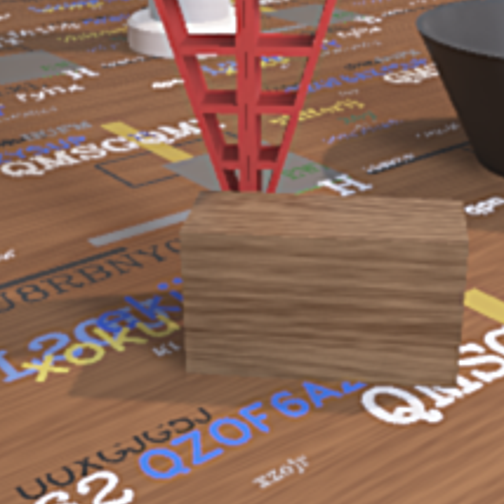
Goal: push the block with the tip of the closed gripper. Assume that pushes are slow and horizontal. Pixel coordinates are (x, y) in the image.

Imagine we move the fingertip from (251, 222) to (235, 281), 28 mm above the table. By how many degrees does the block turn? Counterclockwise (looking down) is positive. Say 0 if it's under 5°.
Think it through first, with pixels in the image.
In the image, it goes mostly down.
The center of mass is at (324, 286). Projected to the push's height, it's at (324, 276).
The push's line passes left of the center of mass.
Pushing down, left of the center of mass, turns it counterclockwise.
Answer: 35
